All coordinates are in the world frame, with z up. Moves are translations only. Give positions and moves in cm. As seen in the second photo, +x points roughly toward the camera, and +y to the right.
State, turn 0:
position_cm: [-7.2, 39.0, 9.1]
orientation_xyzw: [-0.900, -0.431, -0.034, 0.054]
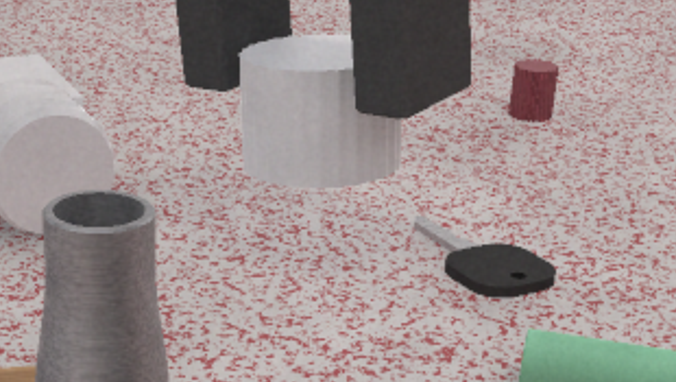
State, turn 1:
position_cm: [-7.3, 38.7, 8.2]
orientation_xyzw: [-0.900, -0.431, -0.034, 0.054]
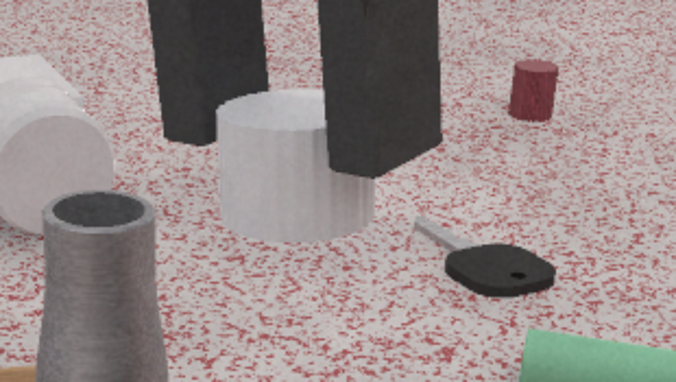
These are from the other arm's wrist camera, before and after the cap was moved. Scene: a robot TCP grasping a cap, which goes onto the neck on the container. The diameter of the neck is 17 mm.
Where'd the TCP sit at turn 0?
[-7.2, 39.0, 9.1]
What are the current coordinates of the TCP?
[-7.3, 38.7, 8.2]
